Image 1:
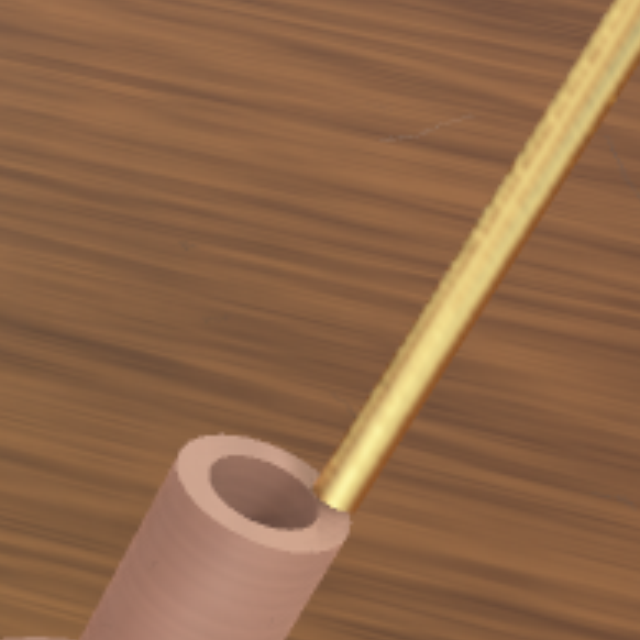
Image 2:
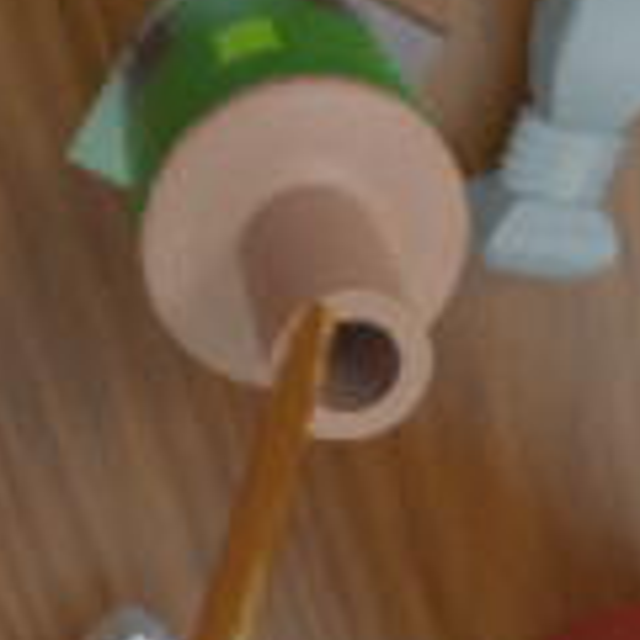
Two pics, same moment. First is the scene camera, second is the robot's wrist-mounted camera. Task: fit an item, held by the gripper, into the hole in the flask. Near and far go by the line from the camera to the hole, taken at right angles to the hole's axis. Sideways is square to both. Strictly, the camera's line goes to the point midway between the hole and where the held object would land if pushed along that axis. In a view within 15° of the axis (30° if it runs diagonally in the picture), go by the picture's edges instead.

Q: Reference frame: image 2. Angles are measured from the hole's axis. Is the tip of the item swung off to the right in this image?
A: Yes.

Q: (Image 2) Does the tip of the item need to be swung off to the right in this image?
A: No.

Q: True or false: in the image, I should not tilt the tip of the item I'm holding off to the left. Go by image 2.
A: False

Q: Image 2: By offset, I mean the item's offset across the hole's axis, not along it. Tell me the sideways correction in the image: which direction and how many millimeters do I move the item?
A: Right, 1.8 mm

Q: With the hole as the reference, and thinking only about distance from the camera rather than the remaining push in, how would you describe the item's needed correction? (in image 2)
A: Further from the camera

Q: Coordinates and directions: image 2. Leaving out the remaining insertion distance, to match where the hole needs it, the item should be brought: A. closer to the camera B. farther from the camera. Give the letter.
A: B
